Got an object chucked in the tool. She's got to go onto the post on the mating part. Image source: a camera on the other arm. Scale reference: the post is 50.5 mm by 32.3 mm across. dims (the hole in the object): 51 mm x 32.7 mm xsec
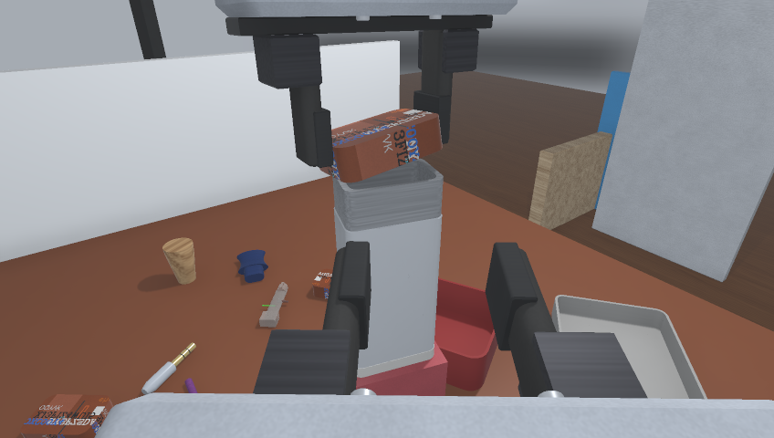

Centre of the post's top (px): [386, 173]
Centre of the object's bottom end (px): [380, 158]
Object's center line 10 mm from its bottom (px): [377, 138]
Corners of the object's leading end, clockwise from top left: [315, 168], [406, 136], [448, 147], [348, 185]
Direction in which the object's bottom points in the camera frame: [0.17, 0.88, 0.44]
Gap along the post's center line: 8 mm
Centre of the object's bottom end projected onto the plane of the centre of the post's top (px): [381, 174]
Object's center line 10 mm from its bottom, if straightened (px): [380, 138]
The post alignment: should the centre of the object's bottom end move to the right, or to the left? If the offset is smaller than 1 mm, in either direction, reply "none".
Right
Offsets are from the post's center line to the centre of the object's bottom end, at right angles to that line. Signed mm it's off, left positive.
3 mm
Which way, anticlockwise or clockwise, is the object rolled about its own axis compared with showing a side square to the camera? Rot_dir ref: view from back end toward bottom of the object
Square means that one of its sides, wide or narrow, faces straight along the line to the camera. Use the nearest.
Anticlockwise
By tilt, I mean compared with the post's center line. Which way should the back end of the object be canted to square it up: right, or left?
It should be canted right.
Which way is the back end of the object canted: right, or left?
It's canted left.
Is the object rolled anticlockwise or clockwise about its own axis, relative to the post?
Anticlockwise
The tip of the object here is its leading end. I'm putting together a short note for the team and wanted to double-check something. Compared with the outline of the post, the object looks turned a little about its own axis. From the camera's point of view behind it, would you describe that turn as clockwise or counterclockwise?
Counterclockwise
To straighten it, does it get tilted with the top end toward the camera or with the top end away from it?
Top toward
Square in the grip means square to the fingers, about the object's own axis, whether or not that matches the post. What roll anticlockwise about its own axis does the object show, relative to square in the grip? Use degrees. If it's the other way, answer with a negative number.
0
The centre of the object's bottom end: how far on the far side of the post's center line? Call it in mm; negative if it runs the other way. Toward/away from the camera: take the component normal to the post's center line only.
-1
